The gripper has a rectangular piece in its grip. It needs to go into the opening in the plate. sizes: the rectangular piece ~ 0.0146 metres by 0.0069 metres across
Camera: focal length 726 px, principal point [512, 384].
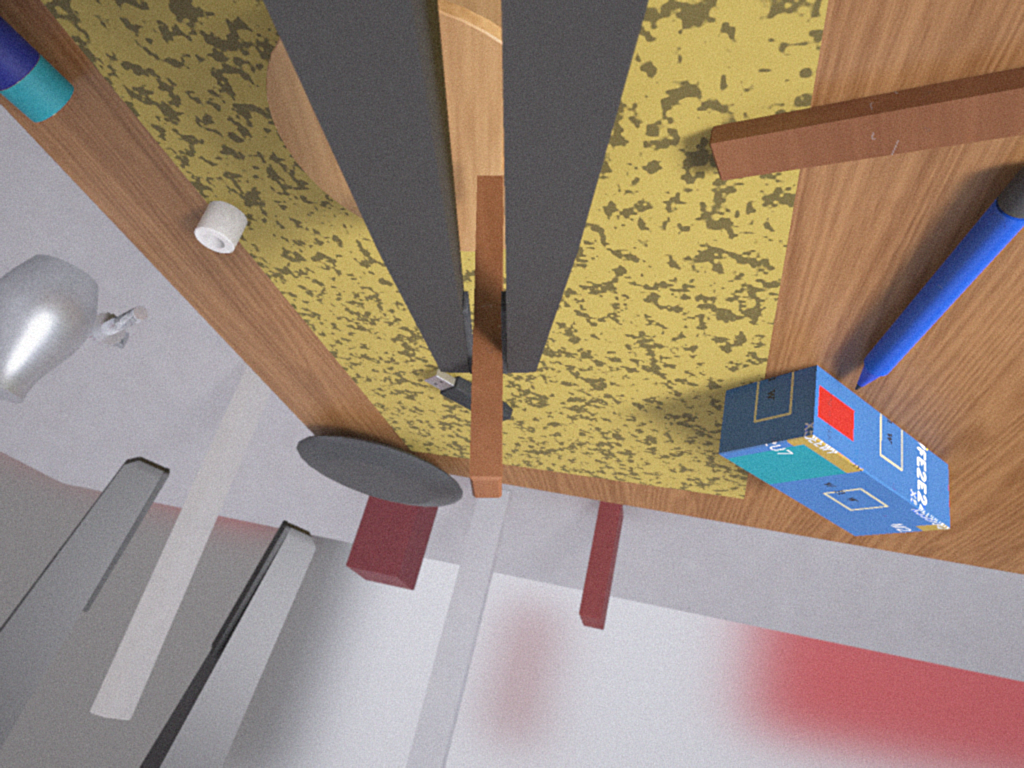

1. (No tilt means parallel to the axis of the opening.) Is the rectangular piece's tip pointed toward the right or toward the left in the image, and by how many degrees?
Toward the left, 13°

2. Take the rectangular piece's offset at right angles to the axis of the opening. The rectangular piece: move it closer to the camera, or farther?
Closer

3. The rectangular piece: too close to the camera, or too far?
Too far

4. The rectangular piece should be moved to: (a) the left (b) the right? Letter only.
b
